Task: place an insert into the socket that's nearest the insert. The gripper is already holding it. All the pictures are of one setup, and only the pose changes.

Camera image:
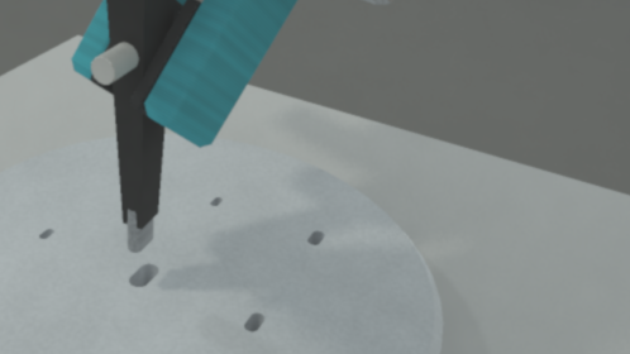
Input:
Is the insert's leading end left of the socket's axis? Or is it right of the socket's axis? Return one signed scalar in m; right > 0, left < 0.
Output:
-0.0007
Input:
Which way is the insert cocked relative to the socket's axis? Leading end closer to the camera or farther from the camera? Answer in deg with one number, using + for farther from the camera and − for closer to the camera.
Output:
-1
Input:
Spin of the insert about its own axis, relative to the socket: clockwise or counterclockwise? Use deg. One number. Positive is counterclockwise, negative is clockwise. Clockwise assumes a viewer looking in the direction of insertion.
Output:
2
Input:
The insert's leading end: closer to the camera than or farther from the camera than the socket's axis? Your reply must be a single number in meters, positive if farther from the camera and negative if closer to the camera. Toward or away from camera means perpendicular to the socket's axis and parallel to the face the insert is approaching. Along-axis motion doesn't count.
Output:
-0.0014
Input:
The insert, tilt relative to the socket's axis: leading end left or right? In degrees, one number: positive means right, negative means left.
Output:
1
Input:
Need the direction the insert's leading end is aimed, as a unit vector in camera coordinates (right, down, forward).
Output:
[-0.03, 0.77, 0.64]

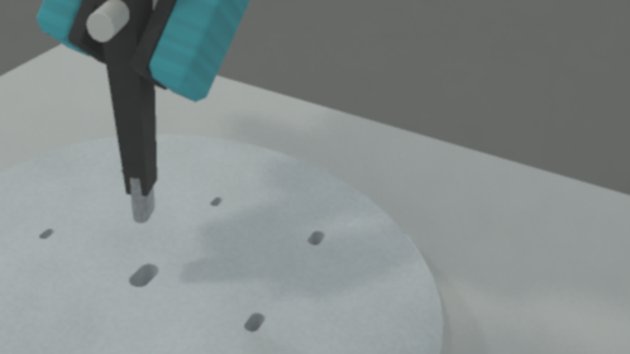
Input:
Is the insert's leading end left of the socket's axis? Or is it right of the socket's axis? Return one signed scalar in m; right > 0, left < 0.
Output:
-0.0002
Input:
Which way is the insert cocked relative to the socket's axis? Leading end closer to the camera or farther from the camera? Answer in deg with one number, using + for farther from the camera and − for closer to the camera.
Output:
-3
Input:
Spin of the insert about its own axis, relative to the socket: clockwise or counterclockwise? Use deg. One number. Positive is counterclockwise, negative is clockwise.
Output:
14
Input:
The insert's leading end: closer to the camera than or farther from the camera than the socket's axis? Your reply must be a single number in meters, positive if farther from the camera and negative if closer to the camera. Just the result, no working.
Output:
0.0001
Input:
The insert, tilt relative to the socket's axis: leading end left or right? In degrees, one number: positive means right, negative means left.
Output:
5
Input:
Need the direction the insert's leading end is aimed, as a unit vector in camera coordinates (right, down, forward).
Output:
[0.05, 0.79, 0.61]

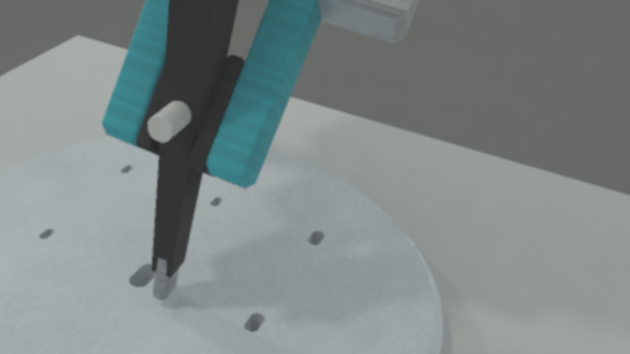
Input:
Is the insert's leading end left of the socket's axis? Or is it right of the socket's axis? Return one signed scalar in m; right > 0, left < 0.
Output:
0.0034
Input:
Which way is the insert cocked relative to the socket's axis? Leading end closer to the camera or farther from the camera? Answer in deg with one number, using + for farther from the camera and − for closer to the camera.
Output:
-3
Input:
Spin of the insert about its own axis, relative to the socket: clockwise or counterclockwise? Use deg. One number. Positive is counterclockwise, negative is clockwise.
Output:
5
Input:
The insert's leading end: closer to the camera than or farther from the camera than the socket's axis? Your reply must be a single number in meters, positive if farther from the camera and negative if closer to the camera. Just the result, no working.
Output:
-0.0054
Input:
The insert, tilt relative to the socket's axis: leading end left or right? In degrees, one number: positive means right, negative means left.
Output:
-4
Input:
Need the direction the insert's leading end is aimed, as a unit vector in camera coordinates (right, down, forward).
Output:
[-0.11, 0.78, 0.61]

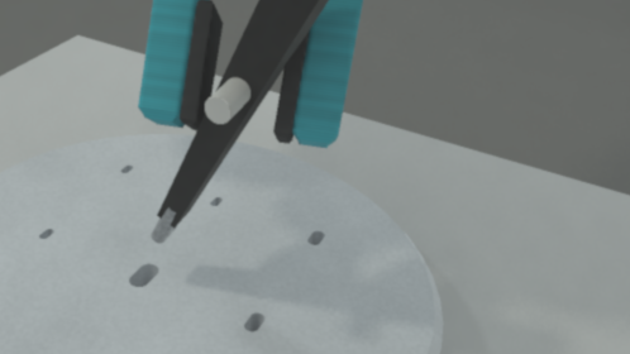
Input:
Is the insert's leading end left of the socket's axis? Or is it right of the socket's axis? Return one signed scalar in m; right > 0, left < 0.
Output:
0.0028
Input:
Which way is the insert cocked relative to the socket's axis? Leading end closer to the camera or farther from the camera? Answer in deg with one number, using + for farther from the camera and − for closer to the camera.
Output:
13
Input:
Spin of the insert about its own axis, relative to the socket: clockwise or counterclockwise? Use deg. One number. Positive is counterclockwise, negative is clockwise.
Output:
2
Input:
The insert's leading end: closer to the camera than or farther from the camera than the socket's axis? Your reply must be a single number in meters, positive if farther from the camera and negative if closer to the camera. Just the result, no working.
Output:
-0.0001
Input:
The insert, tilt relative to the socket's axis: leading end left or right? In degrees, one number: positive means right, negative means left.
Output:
-18
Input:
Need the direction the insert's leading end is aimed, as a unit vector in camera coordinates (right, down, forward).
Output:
[-0.35, 0.55, 0.76]
